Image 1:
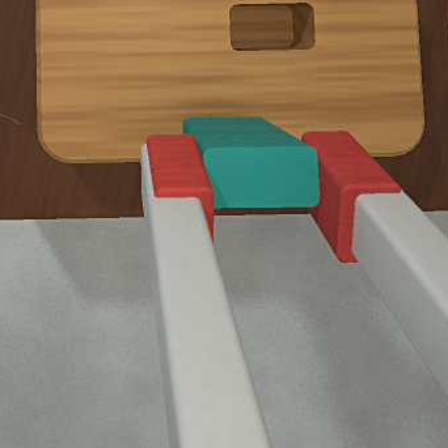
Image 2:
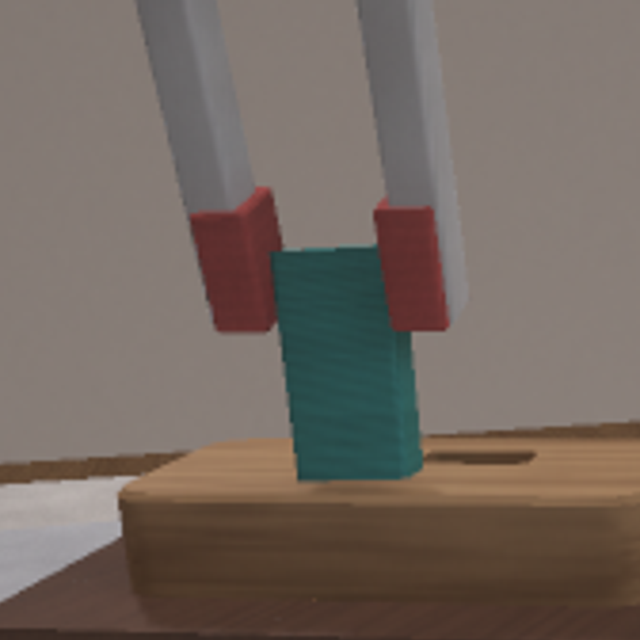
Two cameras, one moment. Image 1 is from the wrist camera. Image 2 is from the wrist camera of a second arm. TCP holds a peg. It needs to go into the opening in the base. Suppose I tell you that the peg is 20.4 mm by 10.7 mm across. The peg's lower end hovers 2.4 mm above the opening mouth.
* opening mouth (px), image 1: (272, 26)
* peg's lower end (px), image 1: (224, 139)
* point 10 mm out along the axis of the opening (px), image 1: (284, 26)
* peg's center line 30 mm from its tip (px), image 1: (251, 167)
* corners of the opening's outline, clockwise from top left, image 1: (228, 4), (313, 2), (315, 49), (230, 51)
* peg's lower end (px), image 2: (361, 474)
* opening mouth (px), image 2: (477, 457)
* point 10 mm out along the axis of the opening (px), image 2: (474, 404)
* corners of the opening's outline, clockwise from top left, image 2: (413, 463), (430, 451), (539, 451), (526, 464)
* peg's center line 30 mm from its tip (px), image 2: (341, 295)
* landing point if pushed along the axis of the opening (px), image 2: (362, 488)
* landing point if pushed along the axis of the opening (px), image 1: (222, 137)

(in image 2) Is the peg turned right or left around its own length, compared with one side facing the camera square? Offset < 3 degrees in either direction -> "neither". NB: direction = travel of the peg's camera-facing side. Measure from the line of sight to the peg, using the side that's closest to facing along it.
left

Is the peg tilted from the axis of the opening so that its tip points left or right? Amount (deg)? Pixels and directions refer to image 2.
right, 1 degree

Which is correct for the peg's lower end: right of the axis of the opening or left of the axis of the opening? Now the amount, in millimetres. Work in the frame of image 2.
left, 21 mm

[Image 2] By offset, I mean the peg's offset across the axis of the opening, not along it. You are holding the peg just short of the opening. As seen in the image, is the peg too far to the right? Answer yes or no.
No

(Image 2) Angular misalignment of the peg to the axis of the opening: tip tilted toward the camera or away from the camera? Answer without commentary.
toward

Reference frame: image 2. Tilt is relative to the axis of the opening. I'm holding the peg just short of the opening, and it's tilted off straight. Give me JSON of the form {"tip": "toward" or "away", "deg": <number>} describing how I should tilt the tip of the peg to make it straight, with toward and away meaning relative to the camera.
{"tip": "away", "deg": 2}

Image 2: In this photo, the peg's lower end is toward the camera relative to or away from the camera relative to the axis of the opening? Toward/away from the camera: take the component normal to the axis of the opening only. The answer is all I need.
toward

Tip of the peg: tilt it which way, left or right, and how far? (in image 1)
2° to the left
